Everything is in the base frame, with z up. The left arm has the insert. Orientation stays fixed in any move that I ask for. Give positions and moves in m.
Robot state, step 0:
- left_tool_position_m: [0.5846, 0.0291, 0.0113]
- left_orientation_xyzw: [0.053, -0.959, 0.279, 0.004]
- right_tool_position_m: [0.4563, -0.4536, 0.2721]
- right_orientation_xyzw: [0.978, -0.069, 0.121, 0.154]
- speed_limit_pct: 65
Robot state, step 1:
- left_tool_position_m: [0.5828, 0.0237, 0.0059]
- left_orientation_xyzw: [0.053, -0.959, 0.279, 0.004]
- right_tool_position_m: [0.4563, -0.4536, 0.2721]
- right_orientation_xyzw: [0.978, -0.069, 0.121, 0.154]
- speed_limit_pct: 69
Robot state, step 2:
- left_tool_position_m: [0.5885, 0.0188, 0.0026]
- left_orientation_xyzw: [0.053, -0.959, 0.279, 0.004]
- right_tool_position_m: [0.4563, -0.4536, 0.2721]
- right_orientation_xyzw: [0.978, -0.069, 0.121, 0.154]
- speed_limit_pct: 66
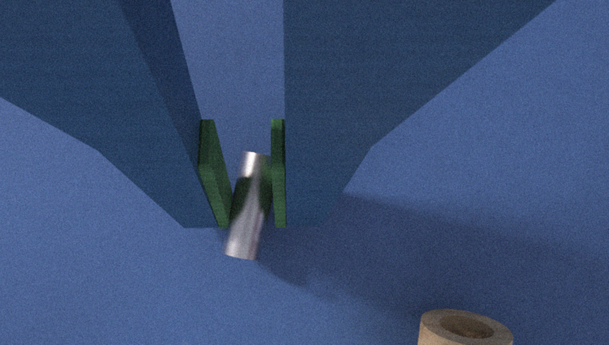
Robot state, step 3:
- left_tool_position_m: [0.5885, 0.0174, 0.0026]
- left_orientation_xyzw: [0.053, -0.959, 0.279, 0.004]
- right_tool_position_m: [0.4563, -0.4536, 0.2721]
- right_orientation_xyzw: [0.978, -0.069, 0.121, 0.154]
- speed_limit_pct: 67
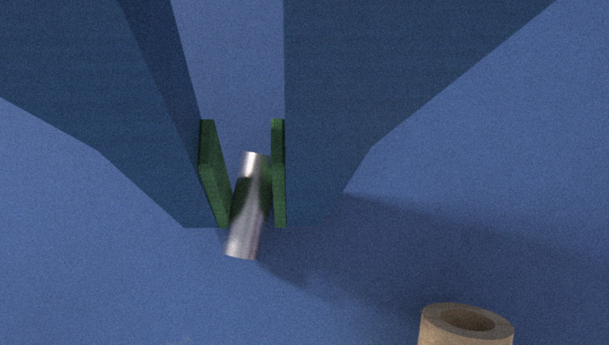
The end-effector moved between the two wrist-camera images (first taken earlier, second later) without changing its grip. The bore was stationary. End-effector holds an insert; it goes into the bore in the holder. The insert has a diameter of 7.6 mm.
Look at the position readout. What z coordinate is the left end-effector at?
0.0026 m
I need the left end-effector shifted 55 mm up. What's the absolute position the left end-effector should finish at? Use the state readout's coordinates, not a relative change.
[0.5885, 0.0174, 0.0576]
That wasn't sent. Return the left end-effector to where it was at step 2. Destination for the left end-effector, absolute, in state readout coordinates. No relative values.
[0.5885, 0.0188, 0.0026]
